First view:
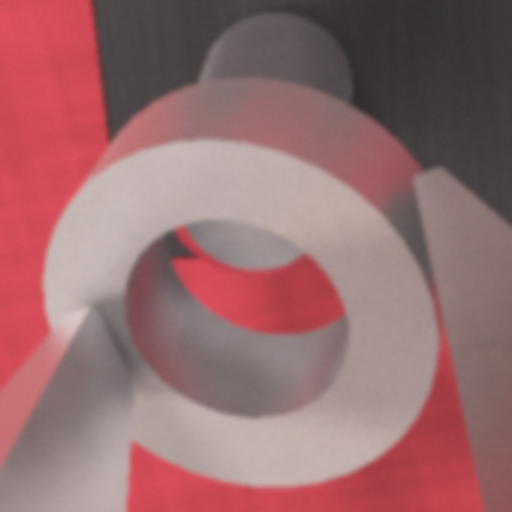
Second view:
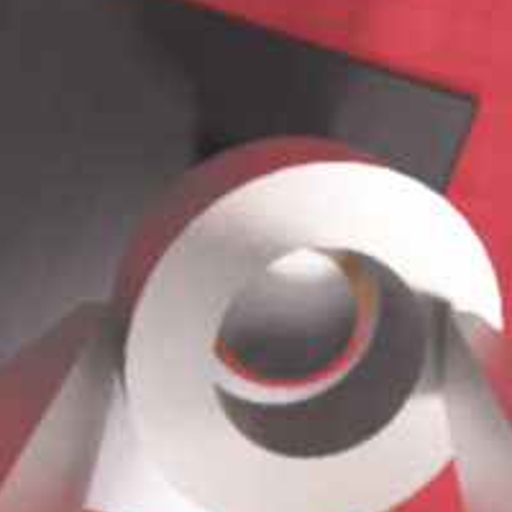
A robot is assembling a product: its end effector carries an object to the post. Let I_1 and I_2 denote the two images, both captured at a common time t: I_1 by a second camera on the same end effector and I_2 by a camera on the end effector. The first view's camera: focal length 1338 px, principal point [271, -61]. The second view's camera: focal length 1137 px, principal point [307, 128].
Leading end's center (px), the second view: [286, 308]
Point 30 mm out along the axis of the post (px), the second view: [316, 436]
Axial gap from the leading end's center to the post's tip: 6 mm
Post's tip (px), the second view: [288, 315]
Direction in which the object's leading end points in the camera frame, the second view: [-0.28, -0.19, 0.94]
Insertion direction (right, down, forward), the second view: [-0.10, -0.23, 0.97]
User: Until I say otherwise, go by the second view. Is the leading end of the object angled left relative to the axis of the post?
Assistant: Yes
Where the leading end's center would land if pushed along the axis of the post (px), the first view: [270, 222]
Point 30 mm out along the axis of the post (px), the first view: [223, 342]
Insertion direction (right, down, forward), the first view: [0.08, -0.24, 0.97]
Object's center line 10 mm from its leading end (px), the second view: [310, 340]
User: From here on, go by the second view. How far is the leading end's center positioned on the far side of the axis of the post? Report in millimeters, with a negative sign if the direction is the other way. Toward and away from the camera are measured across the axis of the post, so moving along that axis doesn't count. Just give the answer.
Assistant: -3
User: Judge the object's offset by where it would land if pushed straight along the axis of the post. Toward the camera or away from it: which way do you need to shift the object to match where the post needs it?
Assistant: Away
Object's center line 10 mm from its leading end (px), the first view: [244, 297]
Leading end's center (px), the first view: [267, 244]
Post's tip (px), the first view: [252, 201]
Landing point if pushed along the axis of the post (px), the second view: [282, 291]
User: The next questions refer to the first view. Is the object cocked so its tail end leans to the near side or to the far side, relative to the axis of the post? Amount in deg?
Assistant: Far side, 7 degrees
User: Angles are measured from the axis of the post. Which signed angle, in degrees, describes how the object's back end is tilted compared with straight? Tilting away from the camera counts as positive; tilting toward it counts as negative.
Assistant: +7°
